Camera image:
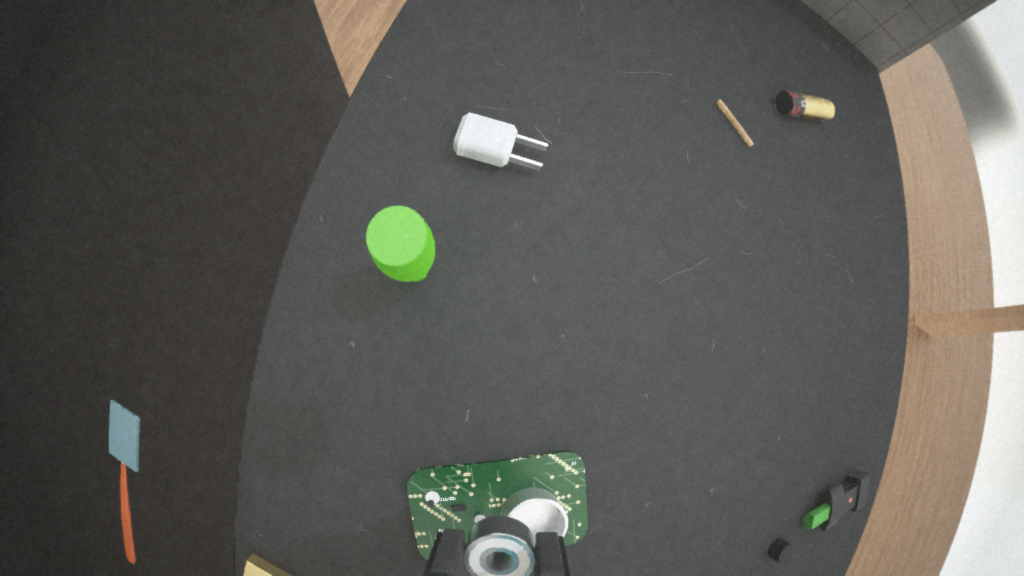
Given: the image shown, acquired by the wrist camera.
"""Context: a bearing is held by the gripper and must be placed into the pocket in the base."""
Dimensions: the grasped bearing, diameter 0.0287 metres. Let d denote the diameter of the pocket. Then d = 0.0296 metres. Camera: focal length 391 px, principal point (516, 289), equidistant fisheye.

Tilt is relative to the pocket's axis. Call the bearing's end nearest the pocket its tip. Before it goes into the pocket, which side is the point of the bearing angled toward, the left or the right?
It's angled toward the right.
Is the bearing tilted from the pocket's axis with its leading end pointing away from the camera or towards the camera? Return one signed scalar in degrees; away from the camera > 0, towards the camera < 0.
-2.3
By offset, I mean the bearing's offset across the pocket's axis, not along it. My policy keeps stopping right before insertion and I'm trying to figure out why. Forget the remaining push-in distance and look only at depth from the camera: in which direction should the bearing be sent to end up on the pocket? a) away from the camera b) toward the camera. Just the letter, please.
a
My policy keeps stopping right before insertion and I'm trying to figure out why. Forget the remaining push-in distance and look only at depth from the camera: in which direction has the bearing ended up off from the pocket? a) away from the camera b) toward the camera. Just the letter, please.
b
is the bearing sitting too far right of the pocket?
no
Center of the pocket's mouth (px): (536, 527)
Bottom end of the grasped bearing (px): (500, 542)
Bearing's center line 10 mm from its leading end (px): (499, 555)
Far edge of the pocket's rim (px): (544, 549)
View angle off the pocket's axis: 30.9°
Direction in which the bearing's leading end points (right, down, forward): [0.01, 0.02, 1.00]
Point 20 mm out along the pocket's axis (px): (545, 546)
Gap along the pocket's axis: 27 mm
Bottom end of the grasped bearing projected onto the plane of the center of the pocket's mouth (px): (494, 516)
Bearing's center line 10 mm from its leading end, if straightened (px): (503, 554)
